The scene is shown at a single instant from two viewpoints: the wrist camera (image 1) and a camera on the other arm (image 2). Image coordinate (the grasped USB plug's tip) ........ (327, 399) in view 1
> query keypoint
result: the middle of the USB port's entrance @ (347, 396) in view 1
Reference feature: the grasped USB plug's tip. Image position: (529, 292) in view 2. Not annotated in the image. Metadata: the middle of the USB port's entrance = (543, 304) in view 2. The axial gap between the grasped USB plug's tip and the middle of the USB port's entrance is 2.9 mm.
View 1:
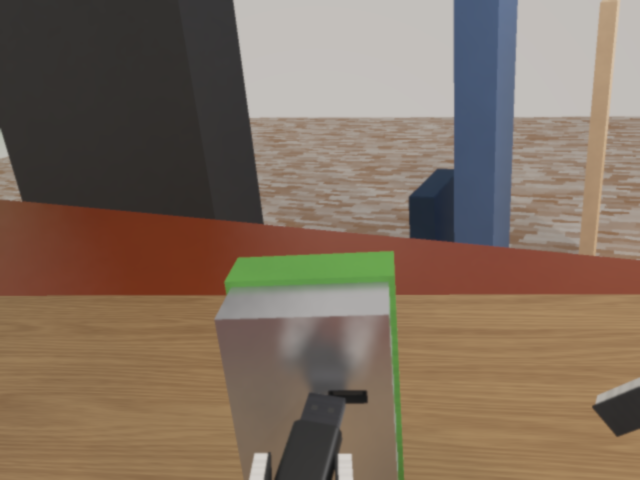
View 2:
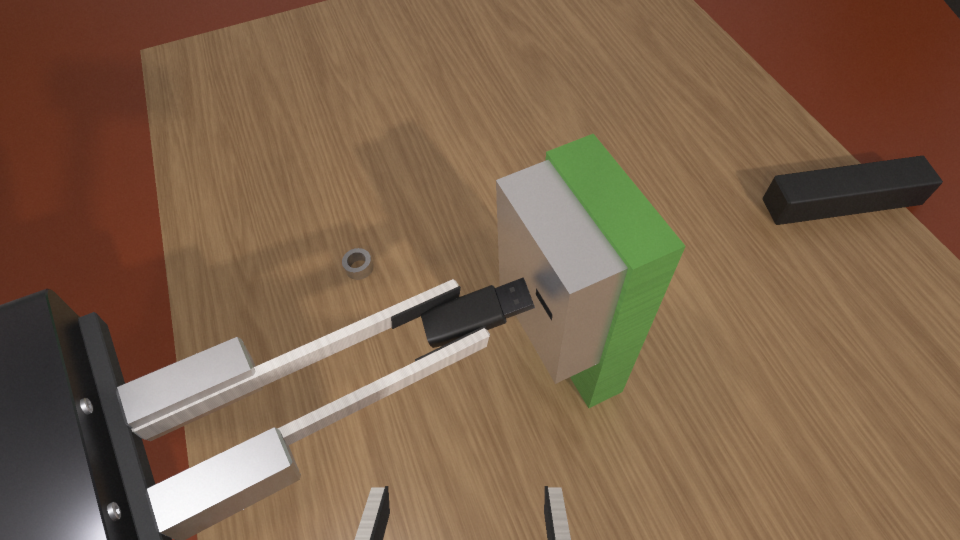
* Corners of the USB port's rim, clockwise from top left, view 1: (328, 391), (366, 390), (367, 402), (329, 403)
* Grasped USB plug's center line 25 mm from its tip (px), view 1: (306, 468)
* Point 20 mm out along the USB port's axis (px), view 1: (344, 440)
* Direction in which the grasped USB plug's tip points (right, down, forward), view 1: [0.25, -0.58, 0.77]
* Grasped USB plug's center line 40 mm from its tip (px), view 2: (432, 328)
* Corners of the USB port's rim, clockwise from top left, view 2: (536, 288), (552, 314), (551, 320), (536, 294)
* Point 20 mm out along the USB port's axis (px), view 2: (496, 325)
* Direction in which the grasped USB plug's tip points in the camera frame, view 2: [0.93, -0.36, -0.09]
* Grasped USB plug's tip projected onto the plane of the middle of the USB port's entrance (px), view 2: (536, 289)
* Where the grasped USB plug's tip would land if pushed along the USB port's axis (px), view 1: (328, 393)
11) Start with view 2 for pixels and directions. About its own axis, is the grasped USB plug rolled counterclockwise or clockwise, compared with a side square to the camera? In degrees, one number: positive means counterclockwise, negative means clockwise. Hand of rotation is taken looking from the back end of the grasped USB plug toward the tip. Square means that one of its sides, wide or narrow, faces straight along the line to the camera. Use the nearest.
23
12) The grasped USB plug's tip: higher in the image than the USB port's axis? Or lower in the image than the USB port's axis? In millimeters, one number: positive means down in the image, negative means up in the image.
-6.4
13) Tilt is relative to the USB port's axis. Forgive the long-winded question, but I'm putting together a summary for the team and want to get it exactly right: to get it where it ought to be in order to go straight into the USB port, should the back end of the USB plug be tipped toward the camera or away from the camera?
Toward
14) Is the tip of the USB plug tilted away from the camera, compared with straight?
No
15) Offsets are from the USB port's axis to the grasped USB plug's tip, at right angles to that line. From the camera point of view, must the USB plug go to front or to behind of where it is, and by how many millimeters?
To front, 1.4 mm
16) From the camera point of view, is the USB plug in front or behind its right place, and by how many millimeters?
Behind, 1.4 mm
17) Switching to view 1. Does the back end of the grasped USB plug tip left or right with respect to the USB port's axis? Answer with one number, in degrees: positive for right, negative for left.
-8
